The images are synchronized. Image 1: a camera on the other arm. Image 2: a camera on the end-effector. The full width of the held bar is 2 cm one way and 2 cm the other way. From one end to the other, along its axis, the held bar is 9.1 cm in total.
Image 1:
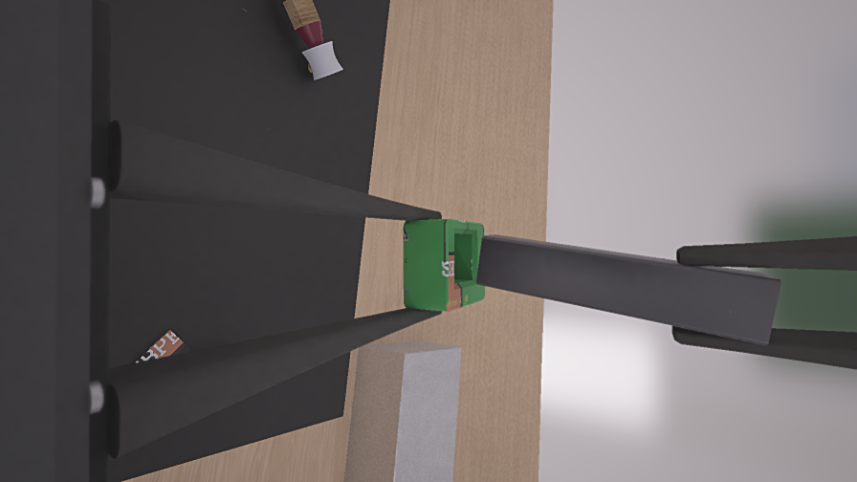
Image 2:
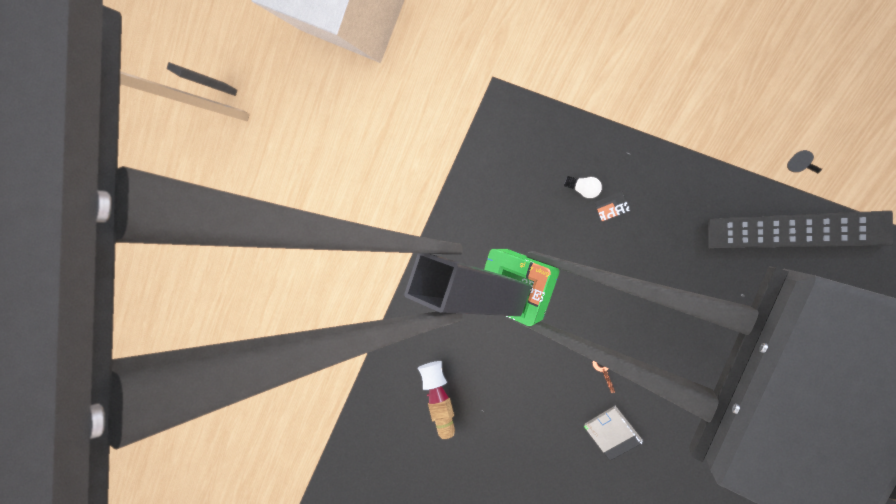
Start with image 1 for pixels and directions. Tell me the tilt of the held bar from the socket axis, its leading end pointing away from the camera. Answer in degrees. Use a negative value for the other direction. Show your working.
If it were straight, the held bar would be seen about 69° from end-on
It's seen about 73° from end-on
Its rear end leans 73 - 69 = 4° further from the camera, so its leading end points nearer to the camera
Answer: -4
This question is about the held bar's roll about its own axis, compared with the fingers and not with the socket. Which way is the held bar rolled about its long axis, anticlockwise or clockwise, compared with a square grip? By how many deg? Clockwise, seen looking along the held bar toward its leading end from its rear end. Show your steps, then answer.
Across its leading end, its midline runs from (483, 281) to (489, 234)
Square in the fingers, that would run from (486, 279) to (487, 236)
So it's rolled about 17° clockwise
Answer: 17 deg clockwise
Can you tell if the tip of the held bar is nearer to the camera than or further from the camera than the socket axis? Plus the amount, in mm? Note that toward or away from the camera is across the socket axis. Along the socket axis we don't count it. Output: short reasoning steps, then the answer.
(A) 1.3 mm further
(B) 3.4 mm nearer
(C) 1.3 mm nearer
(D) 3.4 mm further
Image 1: leading end at (486, 258), socket at (466, 257)
Image 2: leading end at (510, 295), socket at (512, 291)
Let g be the gap along the axis, d the offset away from image 1's camera, and s the offset downward in image 1
s ≈ 0.1 mm
In image 1 it looks 8.4 mm out along the axis: 0.92 g + 0.4 d = 8.4
In image 2 it looks 2.0 mm across the axis (down is positive): -0.61 d - 0.79 s = 2.0
Solving: g = 10.6 mm, d = -3.4 mm
Answer: B
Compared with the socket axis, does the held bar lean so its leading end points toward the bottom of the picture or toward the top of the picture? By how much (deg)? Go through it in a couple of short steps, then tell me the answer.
Leading end at (486, 258)
50 mm back along its center line: (618, 281)
If it were straight, that would be at (619, 259)
The difference has a component of 22.0 px toward the bottom of the picture
At about 2.79 px/mm, that's 22.0 / 2.79 = 7.9 mm
Its rear end leans asin(7.9 / 50) = 9° that way, so its leading end points toward the top of the picture
Answer: 9 deg up
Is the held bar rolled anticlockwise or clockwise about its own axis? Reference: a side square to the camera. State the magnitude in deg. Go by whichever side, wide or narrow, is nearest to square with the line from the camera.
8 deg anticlockwise
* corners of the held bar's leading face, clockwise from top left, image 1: (482, 235), (496, 234), (491, 278), (475, 285)
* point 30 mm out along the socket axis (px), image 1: (535, 258)
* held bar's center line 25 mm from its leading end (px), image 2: (494, 292)
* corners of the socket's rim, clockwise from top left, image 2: (502, 269), (533, 281), (522, 314), (491, 300)
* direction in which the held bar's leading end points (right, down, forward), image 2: [0.49, 0.16, 0.86]
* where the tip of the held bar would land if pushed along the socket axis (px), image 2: (517, 293)
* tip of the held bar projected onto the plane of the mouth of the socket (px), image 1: (463, 258)
